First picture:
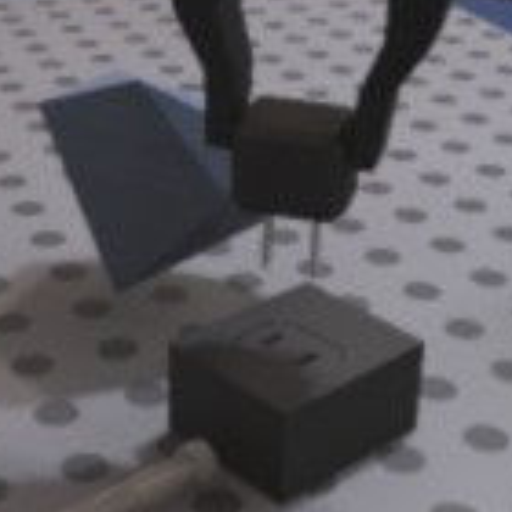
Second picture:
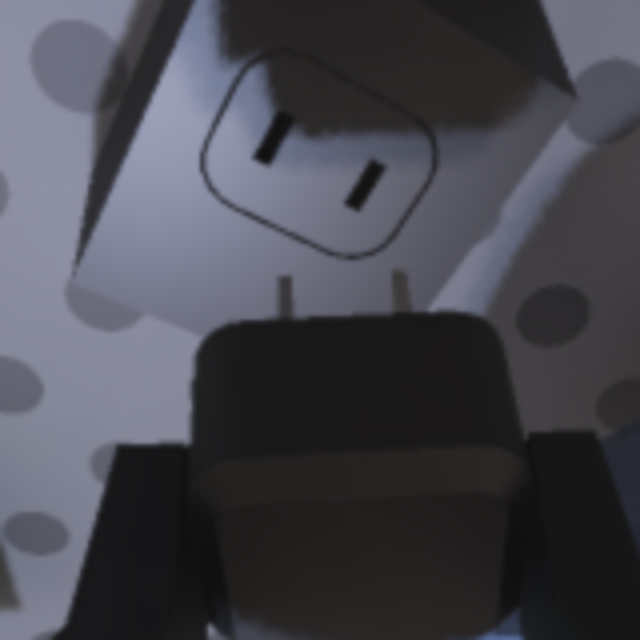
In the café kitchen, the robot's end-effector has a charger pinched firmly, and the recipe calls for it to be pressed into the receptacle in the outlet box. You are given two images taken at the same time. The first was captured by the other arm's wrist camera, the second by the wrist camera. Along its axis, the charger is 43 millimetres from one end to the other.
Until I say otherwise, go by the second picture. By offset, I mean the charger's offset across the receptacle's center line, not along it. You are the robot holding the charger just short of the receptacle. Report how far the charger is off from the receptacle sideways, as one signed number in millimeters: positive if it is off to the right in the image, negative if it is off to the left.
+1.5 mm
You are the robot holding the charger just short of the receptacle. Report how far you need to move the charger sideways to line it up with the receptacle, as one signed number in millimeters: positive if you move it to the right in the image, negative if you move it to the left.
-1.5 mm
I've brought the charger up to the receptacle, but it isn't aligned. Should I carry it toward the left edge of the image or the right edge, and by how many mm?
The left edge, 1.5 mm
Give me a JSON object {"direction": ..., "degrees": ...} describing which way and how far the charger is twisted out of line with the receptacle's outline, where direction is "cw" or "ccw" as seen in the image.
{"direction": "ccw", "degrees": 31}
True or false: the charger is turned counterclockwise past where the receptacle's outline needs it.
True
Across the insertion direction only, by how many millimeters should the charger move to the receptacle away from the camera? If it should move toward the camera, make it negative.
-3.7 mm
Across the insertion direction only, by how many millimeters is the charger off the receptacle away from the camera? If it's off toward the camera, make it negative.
+3.7 mm
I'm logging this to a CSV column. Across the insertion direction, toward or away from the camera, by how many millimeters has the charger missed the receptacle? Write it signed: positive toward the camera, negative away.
-3.7
